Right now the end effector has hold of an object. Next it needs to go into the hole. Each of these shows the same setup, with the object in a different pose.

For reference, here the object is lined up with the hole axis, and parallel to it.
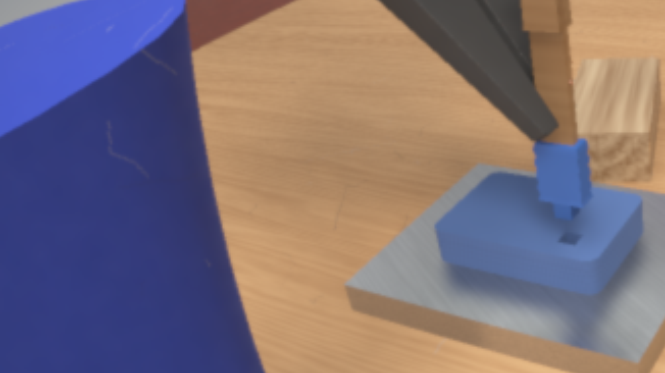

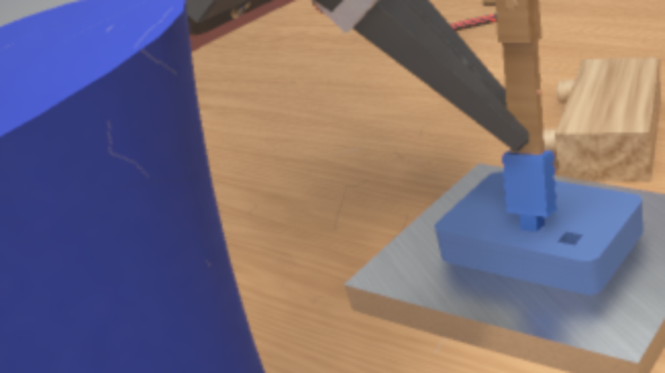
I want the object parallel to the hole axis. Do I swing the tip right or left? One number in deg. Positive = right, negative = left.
3
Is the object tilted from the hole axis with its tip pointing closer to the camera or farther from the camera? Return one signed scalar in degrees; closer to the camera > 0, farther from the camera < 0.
10

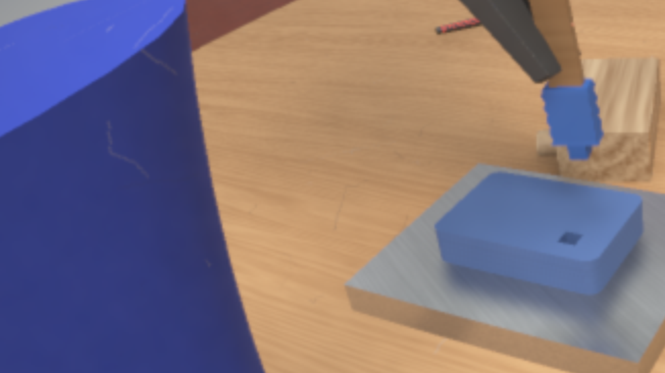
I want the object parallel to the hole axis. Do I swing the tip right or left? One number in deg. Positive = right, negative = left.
-5
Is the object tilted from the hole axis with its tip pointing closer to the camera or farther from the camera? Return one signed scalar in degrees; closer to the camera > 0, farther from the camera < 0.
-4

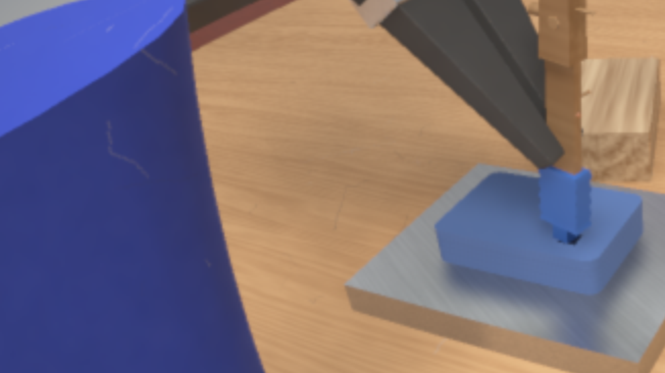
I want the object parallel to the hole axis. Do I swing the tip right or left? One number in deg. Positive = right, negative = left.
4
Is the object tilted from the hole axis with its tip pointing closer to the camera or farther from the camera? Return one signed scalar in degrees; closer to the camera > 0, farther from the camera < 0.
-3

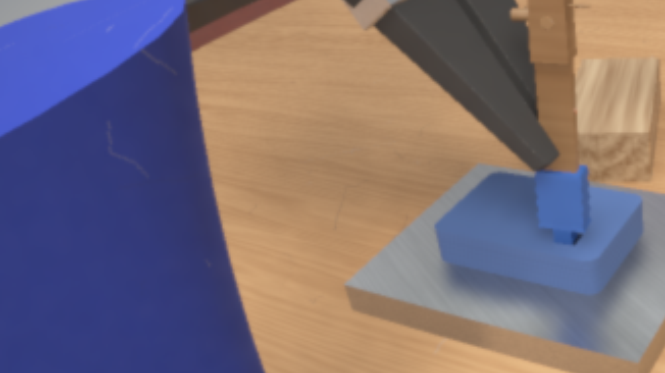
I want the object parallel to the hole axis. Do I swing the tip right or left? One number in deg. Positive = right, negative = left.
2
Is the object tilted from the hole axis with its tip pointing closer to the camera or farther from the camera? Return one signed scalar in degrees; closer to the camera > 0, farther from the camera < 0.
-1

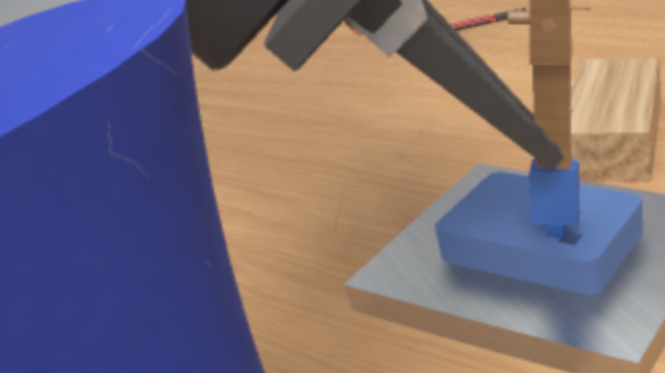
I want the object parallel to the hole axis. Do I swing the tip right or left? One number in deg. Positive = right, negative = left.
4
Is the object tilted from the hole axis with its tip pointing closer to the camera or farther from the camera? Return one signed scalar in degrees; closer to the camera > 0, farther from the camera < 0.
-5

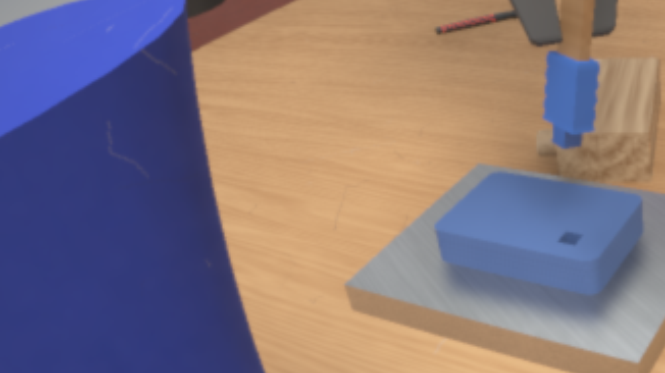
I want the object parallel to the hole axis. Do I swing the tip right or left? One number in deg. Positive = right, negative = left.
9
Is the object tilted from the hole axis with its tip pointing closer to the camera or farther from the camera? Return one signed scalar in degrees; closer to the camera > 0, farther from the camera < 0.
6

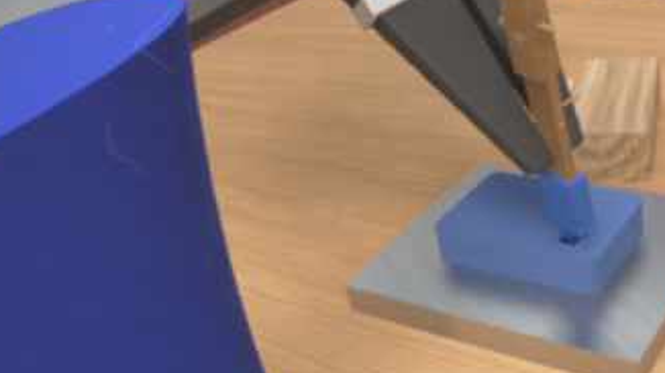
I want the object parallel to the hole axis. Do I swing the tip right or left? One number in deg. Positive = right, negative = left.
-5
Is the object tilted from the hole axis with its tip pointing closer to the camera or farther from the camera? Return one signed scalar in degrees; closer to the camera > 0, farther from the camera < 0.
-9
